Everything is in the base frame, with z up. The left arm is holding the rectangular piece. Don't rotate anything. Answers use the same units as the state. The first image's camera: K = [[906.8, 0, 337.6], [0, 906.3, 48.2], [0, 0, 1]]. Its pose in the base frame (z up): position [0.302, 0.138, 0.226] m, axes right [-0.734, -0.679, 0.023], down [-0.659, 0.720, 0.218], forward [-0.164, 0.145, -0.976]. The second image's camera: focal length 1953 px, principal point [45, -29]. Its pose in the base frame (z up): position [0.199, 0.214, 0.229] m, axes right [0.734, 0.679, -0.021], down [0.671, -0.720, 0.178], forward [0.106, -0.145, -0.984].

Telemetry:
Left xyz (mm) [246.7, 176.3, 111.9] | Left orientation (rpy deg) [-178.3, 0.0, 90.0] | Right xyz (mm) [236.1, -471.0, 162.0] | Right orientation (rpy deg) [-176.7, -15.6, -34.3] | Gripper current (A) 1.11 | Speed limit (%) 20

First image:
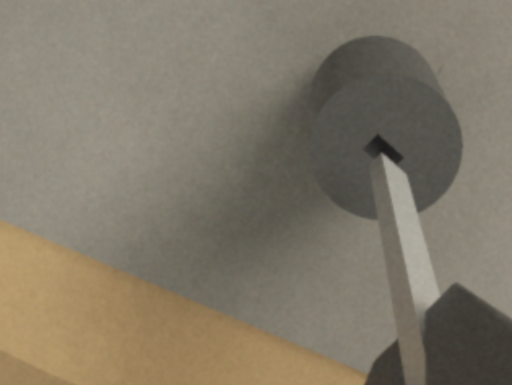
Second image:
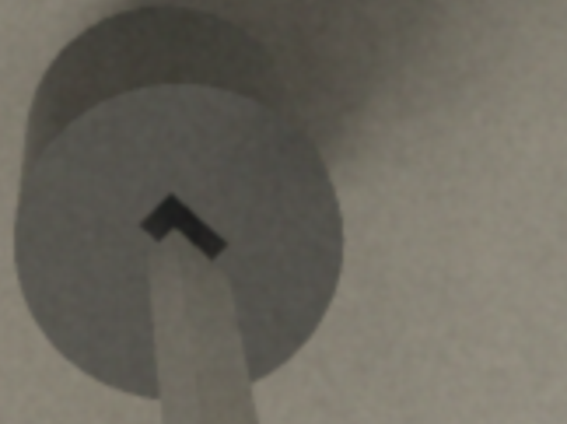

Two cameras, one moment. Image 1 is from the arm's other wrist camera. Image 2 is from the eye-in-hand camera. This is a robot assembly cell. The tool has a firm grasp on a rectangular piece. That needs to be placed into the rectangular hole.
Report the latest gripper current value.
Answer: 1.11 A
